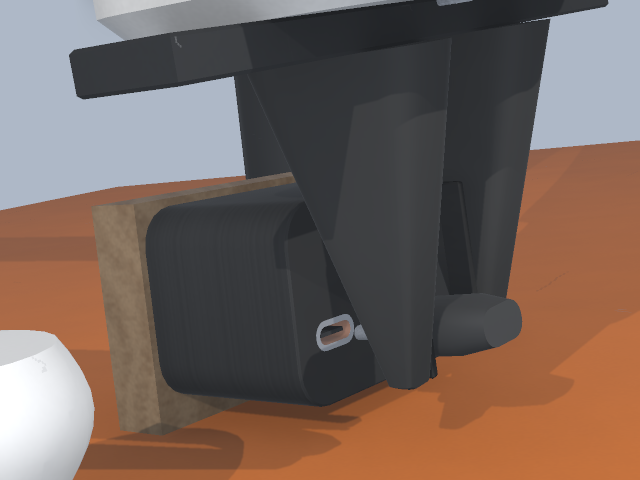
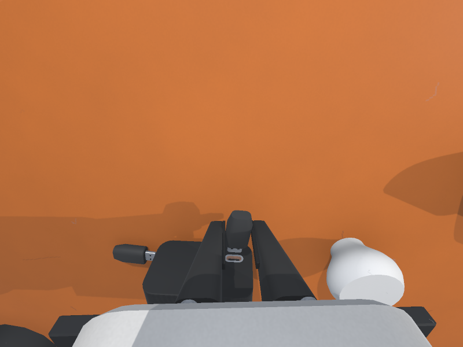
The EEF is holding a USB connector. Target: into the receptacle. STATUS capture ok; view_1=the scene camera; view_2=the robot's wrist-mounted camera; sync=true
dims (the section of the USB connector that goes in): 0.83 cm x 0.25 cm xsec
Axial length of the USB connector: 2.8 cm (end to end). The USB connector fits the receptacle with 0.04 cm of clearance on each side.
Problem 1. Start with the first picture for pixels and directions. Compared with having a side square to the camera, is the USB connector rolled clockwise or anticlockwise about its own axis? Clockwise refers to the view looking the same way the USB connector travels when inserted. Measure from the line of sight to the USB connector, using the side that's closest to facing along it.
Anticlockwise
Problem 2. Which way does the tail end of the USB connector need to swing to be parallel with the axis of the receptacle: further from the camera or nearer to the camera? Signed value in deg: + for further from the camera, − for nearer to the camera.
8
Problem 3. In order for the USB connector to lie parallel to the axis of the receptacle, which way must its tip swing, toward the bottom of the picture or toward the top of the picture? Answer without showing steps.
Up
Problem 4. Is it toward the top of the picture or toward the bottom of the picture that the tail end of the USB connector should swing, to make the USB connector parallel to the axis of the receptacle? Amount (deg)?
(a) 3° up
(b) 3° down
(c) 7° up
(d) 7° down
b
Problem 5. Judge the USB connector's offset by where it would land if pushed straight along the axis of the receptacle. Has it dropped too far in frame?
No
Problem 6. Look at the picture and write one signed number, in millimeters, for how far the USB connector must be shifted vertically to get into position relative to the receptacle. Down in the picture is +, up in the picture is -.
+1 mm
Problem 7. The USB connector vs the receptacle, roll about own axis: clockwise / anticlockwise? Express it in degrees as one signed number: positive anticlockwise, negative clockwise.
5
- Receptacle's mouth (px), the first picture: (335, 332)
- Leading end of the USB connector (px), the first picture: (369, 327)
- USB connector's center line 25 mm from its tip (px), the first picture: (485, 323)
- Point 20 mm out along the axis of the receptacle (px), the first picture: (431, 336)
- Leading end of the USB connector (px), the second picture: (234, 250)
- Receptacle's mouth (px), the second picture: (233, 258)
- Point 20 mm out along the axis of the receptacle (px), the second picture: (234, 233)
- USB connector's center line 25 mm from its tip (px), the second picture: (240, 219)
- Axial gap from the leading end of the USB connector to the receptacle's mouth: 8 mm
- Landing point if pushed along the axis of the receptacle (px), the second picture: (234, 259)
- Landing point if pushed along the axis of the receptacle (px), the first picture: (333, 326)
